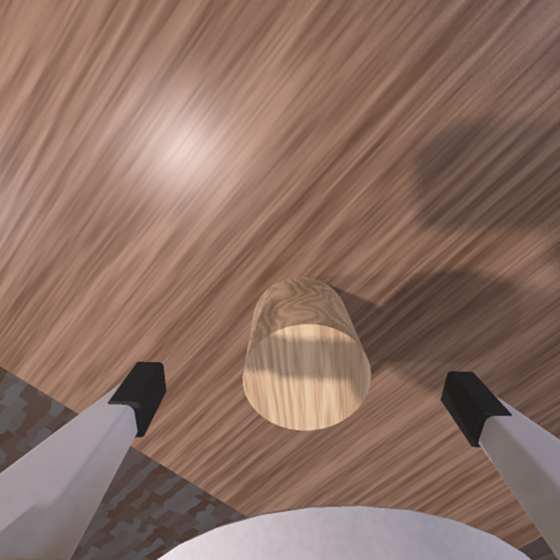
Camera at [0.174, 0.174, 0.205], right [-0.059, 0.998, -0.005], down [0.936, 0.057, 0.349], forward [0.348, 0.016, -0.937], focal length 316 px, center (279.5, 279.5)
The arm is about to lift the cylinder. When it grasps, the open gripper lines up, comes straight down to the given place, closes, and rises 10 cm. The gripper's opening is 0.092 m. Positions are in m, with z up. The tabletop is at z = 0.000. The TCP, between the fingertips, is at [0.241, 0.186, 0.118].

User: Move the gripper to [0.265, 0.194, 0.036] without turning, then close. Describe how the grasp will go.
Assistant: It's held firmly, and lifts cleanly.

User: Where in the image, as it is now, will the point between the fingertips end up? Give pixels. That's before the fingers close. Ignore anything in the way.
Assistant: [304, 325]

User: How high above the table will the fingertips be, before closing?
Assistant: 0.036 m
